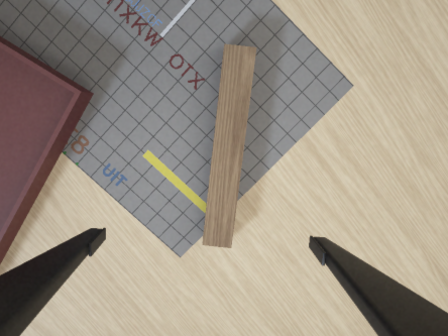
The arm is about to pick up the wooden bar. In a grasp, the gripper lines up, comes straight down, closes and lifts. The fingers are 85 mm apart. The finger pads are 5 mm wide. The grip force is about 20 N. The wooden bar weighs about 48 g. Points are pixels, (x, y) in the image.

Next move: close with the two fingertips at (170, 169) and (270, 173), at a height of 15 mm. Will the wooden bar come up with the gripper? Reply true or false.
true
